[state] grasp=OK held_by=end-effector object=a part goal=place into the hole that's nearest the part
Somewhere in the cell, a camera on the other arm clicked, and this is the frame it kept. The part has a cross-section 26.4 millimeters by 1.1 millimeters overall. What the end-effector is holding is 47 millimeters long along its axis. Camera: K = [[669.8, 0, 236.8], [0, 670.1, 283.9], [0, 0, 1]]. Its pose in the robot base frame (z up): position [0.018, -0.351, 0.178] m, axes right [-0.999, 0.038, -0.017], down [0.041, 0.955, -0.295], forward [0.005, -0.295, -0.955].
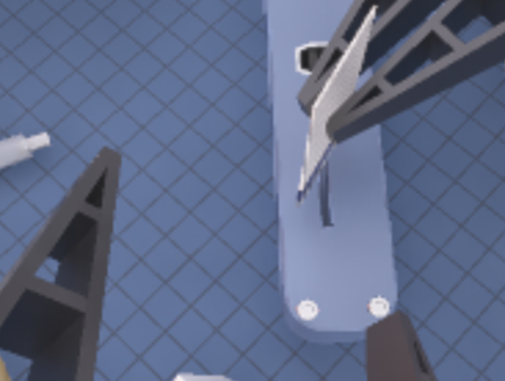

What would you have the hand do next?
Roll the part 31.7° counterclockwise, as seen from its rear end. Move the part 1 mm right and 2 mm to the near side. Then guide it straight in.
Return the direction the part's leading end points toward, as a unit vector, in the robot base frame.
[0.00, 0.00, -1.00]
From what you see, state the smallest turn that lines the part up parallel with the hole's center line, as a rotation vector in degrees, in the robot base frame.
[0, 0, 0]
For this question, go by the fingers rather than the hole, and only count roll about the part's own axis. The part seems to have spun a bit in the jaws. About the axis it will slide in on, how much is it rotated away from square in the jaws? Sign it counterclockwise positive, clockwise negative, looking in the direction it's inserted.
20.8°
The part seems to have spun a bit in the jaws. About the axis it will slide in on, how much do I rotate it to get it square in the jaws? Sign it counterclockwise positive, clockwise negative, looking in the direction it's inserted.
-20.8°
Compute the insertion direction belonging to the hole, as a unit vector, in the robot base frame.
[0.00, 0.00, -1.00]
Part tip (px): (320, 167)
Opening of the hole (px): (323, 177)
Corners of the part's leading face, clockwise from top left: (341, 127), (345, 129), (299, 207), (295, 206)
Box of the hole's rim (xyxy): [315, 131, 332, 226]
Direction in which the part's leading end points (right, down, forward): [0.02, 0.29, 0.96]
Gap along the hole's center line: 3 mm
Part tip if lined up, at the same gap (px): (324, 173)
